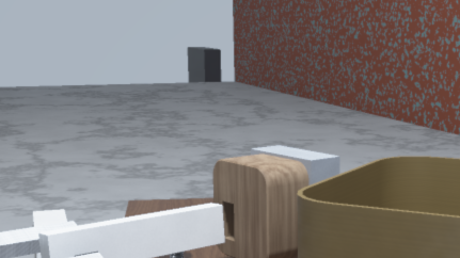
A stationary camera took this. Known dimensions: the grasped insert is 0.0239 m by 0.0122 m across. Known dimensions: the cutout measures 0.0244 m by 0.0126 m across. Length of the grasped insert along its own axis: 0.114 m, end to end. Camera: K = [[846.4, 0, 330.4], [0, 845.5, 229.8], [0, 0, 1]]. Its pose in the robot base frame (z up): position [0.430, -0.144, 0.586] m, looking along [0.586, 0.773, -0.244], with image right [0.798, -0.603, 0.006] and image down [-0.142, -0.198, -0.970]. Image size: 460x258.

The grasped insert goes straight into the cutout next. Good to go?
No. Turn the grasped insert 4° clockwise, as seen from its tail end. Then push it straight in.
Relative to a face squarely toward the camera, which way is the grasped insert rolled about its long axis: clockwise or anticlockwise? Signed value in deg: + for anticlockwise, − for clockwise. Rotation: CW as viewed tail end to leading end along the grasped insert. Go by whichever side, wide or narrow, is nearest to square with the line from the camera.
-12
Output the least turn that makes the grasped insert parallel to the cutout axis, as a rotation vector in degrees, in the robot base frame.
[0, 0, 0]
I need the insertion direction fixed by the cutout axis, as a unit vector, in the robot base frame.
[1.00, 0.09, 0.00]
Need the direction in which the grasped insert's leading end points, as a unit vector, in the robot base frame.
[1.00, 0.09, 0.00]
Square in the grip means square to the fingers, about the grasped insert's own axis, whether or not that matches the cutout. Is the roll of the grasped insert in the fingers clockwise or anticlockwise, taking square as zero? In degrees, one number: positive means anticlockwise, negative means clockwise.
+28
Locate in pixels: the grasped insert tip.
[217, 222]
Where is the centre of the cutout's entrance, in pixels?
[228, 220]
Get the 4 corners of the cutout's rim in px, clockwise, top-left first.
[222, 200], [233, 203], [234, 241], [223, 237]
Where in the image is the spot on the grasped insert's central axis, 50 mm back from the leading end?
[148, 235]
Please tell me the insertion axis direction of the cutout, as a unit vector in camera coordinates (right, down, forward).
[0.74, -0.16, 0.65]
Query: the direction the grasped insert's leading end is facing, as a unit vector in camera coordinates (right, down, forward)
[0.74, -0.16, 0.65]
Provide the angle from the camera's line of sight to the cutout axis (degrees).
56°
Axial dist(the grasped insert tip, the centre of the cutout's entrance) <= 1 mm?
no
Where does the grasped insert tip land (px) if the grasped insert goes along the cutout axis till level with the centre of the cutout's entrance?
[228, 220]
